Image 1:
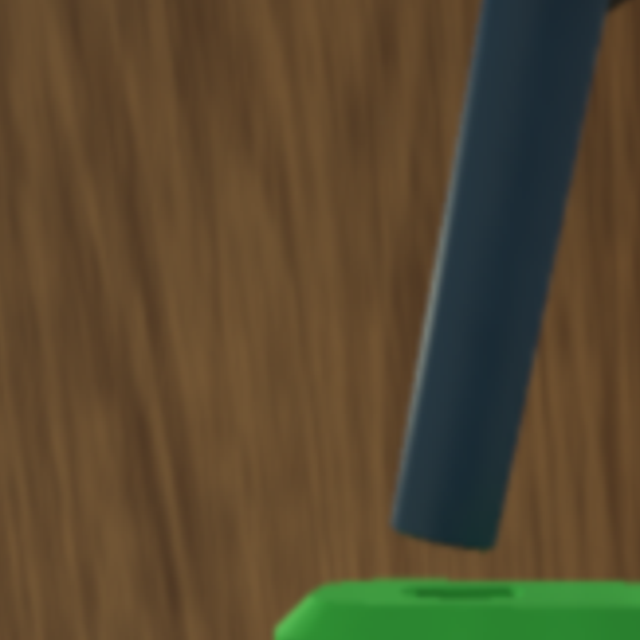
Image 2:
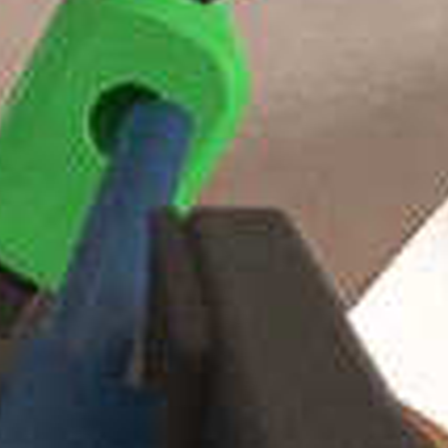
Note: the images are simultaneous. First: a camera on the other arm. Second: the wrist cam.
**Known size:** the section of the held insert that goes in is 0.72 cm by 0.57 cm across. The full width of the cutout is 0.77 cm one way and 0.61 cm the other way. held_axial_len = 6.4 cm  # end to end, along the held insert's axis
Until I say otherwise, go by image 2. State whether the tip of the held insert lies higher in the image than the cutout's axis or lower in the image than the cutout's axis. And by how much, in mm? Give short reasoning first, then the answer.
Tip at x=160, y=136, cutout at x=128, y=126
Gap along the axis ≈ 3.2 mm
Pushed straight in, it lands at x=159, y=127
Its miss has a component of 0.4 px down in the image
Scale that way ≈ 10.63 px/mm
Offset = 0.4 / 10.63 = 0.0 mm
So: 0.0 mm

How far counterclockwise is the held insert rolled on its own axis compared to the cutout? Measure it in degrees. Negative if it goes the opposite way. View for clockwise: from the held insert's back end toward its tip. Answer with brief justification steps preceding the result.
Across its tip, its midline runs from x=133, y=120 to x=186, y=151
Matched to the cutout, that would run from x=133, y=120 to x=186, y=152
So it's rolled about 1° counterclockwise
So: +1

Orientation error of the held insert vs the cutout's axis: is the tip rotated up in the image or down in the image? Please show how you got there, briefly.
Tip at x=160, y=136
30 mm back along its center line: x=106, y=304
If it were straight, that would be at x=166, y=248
The difference has a component of 60.4 px down in the image
At about 13.17 px/mm, that's 60.4 / 13.17 = 4.6 mm
Its back end leans asin(4.6 / 30) = 9° that way, so its tip points up in the image
So: up

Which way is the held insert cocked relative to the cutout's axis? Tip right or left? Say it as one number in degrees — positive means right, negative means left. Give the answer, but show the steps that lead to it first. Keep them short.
Tip at x=160, y=136
30 mm back along its center line: x=106, y=304
If it were straight, that would be at x=166, y=248
The difference has a component of 58.9 px left
At about 14.04 px/mm, that's 58.9 / 14.04 = 4.2 mm
Its back end leans asin(4.2 / 30) = 8° that way, so its tip points right
So: +8
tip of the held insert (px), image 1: x=442, y=539
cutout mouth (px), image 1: x=462, y=591
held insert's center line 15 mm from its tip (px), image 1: x=487, y=302
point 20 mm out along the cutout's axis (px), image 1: x=460, y=261
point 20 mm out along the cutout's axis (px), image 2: x=126, y=190
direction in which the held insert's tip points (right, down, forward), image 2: [0.19, -0.57, 0.80]
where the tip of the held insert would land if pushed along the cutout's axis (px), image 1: x=443, y=587

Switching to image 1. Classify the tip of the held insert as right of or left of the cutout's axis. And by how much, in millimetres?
1.3 mm left

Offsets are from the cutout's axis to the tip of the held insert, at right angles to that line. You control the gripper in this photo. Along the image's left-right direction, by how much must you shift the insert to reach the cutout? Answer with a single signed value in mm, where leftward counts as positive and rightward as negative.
-1.3 mm

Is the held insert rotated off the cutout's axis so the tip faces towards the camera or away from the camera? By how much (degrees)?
3° away

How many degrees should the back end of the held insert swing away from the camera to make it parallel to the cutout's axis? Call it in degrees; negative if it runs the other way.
+3
